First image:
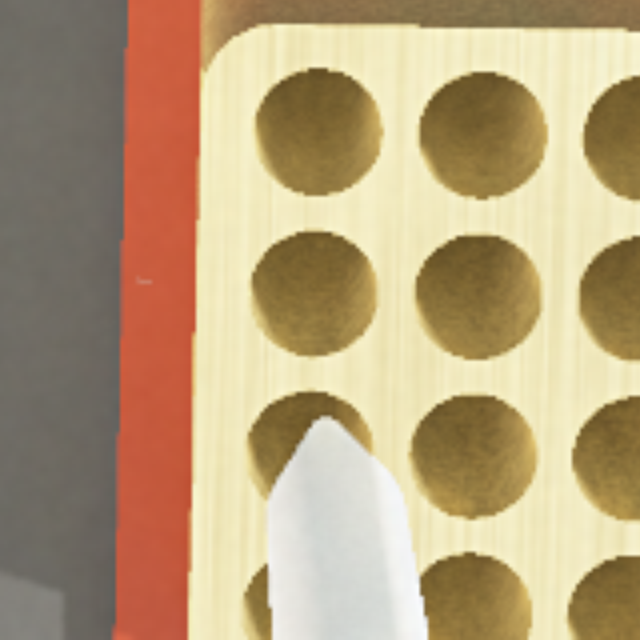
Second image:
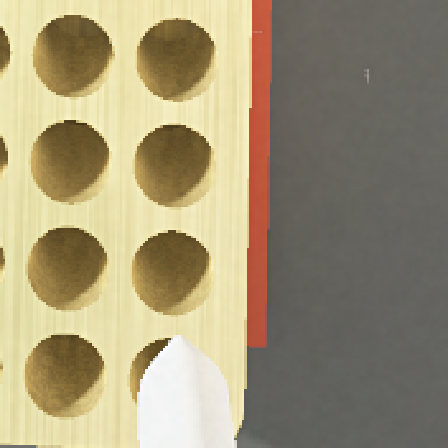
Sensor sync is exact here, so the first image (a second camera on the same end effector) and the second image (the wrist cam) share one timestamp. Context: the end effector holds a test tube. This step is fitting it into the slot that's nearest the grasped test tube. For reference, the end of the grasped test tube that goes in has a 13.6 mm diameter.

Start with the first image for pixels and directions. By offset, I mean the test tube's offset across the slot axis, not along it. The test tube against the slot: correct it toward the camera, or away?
toward the camera

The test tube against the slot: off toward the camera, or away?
away

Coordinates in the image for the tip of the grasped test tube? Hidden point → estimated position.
(326, 433)

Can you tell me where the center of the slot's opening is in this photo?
(313, 293)

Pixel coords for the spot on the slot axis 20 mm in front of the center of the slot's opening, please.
(326, 401)

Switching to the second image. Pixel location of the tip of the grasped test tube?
(180, 346)

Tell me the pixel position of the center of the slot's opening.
(172, 273)

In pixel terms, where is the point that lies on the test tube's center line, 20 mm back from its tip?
(186, 431)

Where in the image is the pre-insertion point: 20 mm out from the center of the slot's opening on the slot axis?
(177, 337)

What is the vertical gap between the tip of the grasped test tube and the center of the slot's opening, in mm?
24 mm

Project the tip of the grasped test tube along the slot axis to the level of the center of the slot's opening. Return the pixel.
(174, 268)

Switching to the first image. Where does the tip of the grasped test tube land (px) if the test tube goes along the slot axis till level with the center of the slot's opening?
(311, 300)
